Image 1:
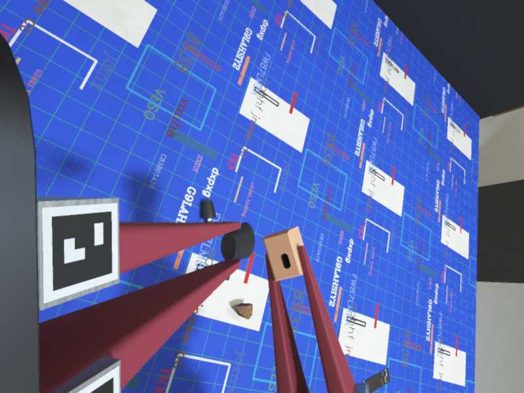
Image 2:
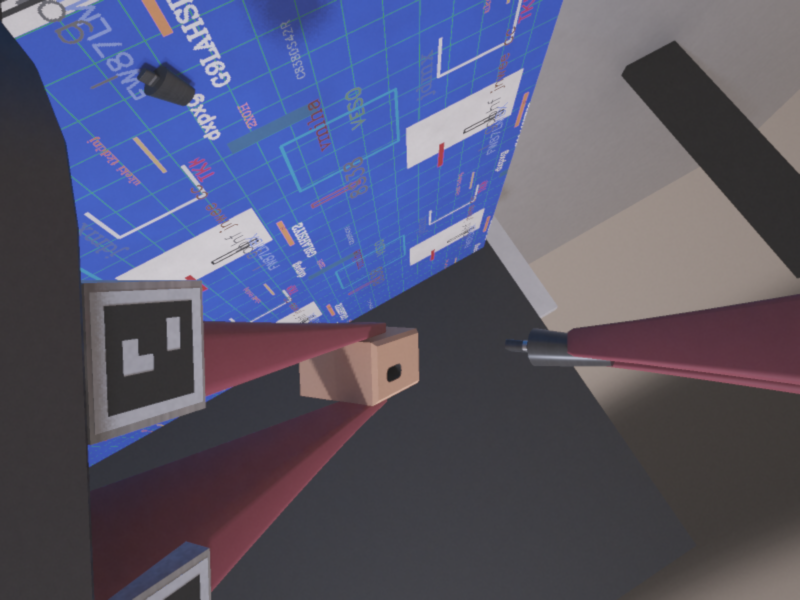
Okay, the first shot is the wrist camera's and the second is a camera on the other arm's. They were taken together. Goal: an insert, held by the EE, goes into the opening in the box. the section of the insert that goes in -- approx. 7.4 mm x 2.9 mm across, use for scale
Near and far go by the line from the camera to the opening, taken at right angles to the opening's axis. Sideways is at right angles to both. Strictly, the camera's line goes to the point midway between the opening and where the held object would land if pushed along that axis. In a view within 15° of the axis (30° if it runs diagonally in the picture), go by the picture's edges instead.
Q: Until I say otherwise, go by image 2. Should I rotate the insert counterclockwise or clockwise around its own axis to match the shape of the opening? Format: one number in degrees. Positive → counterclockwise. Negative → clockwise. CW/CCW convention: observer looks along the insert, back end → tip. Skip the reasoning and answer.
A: 18

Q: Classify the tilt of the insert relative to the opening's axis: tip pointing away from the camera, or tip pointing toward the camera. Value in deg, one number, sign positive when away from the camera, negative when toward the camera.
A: 0

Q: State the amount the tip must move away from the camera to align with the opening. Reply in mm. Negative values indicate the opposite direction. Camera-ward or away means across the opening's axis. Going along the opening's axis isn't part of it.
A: -17.4
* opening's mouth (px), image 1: (285, 261)
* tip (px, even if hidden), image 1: (250, 238)
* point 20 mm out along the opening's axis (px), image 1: (276, 268)
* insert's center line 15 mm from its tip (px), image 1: (239, 242)
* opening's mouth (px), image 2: (394, 372)
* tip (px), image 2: (508, 345)
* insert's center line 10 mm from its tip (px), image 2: (542, 347)
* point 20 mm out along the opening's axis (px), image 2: (458, 379)
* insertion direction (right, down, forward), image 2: [-0.88, -0.02, 0.48]
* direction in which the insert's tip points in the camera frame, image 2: [-0.87, -0.03, 0.48]
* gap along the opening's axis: 28.0 mm
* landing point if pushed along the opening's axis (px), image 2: (423, 339)
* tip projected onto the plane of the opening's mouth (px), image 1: (266, 232)
